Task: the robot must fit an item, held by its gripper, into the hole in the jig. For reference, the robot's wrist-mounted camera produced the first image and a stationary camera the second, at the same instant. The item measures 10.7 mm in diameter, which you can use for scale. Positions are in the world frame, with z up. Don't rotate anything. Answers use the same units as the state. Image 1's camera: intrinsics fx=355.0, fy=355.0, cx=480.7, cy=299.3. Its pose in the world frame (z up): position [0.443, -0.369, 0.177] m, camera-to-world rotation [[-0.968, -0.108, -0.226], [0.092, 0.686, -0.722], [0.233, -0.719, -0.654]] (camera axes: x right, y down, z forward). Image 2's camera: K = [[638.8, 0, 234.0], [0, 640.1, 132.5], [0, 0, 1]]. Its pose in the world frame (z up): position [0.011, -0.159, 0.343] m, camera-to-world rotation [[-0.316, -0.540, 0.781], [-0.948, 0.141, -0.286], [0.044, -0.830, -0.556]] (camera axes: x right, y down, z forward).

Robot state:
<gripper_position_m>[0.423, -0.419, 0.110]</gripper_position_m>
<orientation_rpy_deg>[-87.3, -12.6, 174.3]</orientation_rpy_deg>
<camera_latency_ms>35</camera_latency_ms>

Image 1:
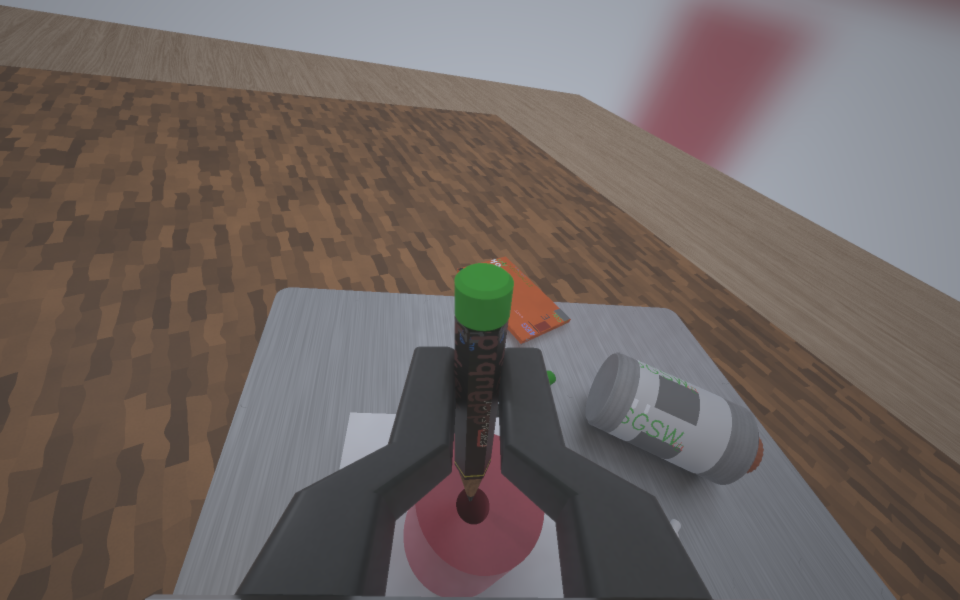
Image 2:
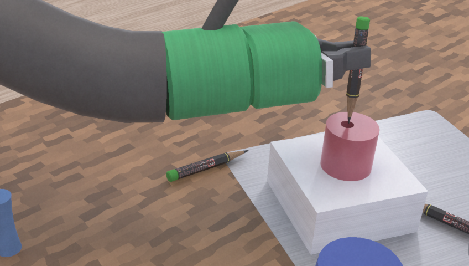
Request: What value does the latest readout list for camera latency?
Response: 35 ms
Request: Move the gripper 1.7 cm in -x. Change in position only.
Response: [-0.017, 0.000, 0.000]
